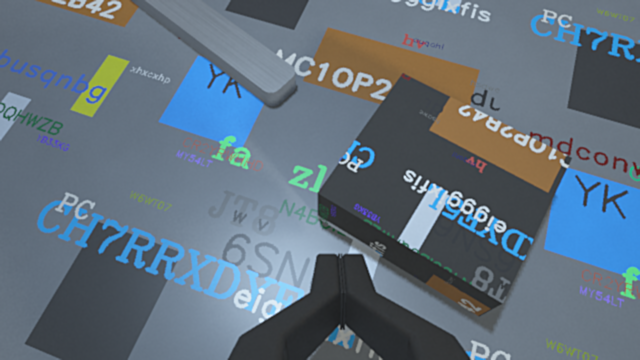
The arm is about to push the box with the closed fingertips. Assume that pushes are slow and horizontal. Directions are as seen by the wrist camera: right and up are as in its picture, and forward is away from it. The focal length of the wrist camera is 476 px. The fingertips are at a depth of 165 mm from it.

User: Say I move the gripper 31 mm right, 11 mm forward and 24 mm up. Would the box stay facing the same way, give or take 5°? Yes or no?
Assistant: Yes
